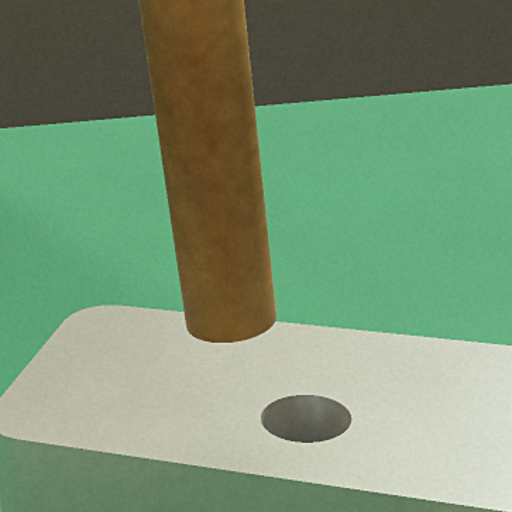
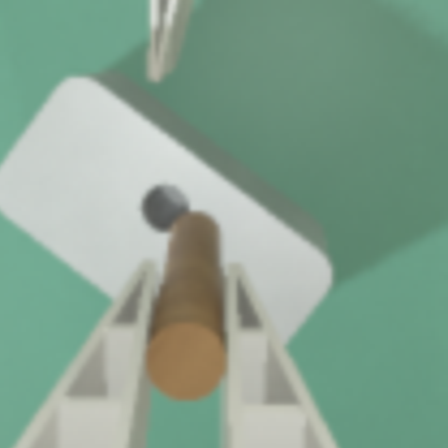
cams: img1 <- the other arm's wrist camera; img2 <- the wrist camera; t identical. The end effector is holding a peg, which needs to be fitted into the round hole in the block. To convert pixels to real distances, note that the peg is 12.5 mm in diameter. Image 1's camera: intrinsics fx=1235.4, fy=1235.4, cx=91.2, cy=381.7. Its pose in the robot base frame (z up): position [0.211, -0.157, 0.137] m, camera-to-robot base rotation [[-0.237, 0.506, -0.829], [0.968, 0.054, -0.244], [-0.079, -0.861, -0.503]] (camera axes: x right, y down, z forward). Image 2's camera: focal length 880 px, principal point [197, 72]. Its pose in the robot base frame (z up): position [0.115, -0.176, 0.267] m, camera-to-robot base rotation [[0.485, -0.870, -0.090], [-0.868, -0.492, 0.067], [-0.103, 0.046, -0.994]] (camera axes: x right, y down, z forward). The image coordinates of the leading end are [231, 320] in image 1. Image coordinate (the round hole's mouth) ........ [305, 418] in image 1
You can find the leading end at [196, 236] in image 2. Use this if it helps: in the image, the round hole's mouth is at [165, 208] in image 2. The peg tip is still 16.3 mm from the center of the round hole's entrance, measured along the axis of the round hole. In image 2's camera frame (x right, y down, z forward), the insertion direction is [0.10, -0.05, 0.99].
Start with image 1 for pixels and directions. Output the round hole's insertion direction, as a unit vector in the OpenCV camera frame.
[0.08, 0.86, 0.50]
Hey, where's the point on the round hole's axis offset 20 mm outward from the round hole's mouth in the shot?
[307, 293]
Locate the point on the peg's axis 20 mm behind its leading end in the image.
[214, 185]
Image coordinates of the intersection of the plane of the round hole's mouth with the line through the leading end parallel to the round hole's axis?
[233, 420]
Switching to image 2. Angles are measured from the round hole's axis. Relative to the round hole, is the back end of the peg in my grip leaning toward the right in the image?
Yes
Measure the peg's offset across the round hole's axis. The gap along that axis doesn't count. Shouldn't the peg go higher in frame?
Yes
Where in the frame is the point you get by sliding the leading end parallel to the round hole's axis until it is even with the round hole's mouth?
[202, 221]
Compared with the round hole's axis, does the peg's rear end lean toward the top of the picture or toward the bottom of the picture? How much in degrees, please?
1 deg down
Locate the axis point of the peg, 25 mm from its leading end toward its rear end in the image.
[193, 265]
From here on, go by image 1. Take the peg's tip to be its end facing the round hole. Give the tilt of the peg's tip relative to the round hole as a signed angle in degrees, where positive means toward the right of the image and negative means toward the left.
+5°
